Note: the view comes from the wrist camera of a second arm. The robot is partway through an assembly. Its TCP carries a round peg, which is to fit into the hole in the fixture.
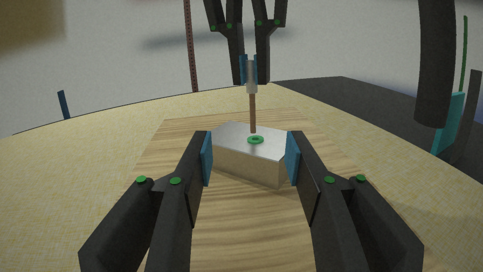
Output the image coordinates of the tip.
(253, 132)
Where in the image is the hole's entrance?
(255, 138)
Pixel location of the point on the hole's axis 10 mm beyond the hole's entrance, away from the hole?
(255, 129)
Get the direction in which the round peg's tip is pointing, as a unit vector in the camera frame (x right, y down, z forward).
[0.04, 0.91, 0.42]
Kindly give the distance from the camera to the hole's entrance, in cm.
22.2 cm
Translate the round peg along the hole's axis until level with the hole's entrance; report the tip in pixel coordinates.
(253, 138)
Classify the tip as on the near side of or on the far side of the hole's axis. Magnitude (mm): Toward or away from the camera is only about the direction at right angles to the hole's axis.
Can't tell exactly from this view: probably between 4.0 mm to the near side and 7.0 mm to the far side. A closer look or another angle would help.
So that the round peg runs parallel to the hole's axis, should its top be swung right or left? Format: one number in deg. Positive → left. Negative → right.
1
